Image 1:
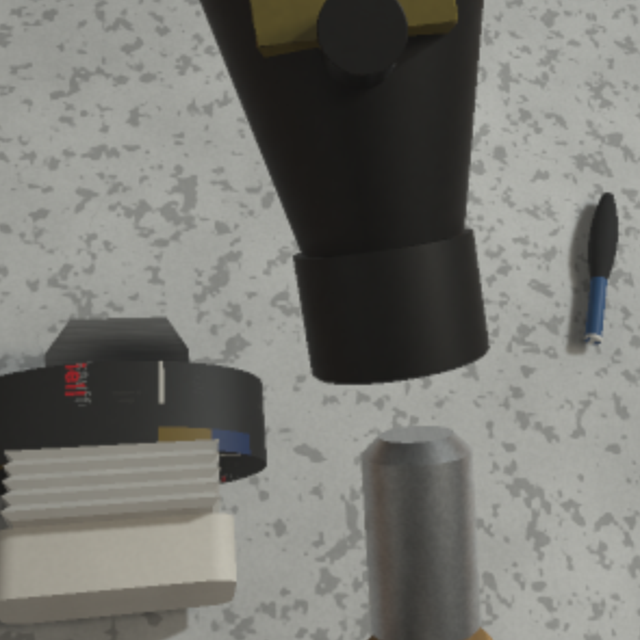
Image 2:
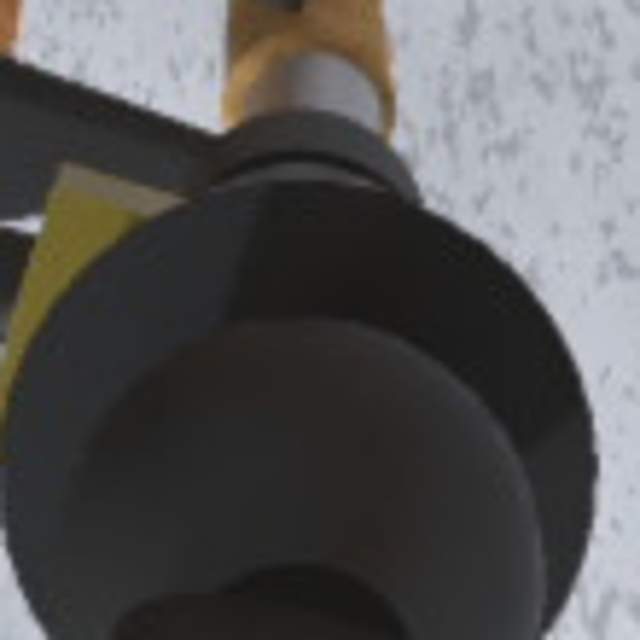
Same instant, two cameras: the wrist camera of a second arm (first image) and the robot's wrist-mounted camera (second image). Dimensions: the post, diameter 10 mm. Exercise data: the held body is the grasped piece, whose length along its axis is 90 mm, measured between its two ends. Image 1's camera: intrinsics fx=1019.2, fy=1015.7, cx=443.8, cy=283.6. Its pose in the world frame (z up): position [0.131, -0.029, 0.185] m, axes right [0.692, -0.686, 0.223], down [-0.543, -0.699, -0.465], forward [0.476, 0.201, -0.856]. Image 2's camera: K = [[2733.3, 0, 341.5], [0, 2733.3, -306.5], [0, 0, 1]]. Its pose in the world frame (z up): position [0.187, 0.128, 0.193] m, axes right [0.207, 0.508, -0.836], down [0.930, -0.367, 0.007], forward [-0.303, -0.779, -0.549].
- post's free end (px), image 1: (416, 433)
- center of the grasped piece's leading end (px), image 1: (401, 362)
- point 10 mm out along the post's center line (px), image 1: (410, 323)
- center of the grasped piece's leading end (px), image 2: (299, 234)
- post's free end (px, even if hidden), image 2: (314, 215)
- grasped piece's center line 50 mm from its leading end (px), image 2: (296, 558)
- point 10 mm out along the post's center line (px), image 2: (318, 277)
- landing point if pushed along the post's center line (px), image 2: (297, 194)
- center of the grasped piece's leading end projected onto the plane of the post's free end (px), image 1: (405, 438)
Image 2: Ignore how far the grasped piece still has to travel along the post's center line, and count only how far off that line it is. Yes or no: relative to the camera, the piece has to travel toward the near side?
No
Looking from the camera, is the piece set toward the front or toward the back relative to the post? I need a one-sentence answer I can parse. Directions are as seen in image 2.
It is set toward the front.
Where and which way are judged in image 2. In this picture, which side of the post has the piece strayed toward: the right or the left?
It has strayed toward the left.
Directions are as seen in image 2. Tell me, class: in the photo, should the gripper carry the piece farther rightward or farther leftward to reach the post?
It should carry it farther rightward.
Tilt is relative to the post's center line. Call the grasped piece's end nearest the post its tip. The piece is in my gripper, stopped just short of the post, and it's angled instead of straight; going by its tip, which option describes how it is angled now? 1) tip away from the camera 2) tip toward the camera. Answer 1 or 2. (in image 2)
1
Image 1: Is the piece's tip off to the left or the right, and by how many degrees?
The right, 5°
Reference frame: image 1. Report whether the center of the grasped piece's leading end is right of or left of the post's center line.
left
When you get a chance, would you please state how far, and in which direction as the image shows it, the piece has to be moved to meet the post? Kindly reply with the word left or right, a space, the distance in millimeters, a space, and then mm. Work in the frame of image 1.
right 1 mm
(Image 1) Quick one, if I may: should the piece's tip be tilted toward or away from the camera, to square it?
Toward
